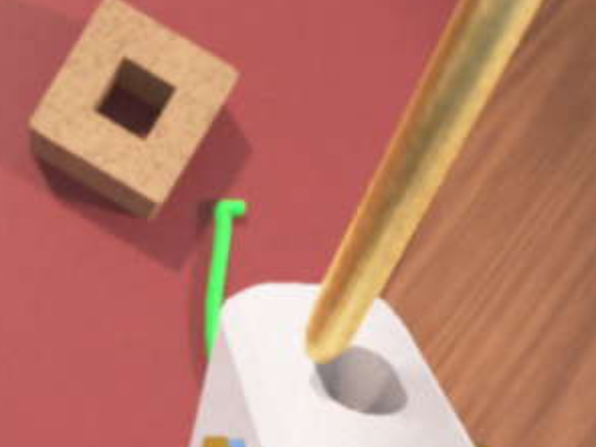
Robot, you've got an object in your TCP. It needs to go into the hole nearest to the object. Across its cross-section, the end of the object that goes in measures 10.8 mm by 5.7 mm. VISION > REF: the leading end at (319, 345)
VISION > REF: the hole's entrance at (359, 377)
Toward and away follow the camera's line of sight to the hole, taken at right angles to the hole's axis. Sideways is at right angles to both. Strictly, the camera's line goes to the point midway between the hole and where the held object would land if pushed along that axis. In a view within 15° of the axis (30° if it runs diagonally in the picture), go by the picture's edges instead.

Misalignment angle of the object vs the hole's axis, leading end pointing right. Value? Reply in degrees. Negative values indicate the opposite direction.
-8

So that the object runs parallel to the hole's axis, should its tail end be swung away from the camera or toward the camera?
Away

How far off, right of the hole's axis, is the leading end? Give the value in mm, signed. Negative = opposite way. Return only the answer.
-5.7

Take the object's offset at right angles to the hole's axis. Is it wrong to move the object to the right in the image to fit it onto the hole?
No

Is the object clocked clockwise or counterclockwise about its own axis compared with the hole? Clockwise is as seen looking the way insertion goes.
Clockwise

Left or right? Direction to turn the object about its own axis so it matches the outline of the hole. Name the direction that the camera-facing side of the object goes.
Right

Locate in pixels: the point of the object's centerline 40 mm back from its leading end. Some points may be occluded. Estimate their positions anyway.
(485, 25)

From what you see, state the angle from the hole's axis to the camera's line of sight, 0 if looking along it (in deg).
57 deg

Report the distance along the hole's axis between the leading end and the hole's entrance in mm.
4.5 mm

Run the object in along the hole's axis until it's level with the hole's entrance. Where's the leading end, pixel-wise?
(310, 375)
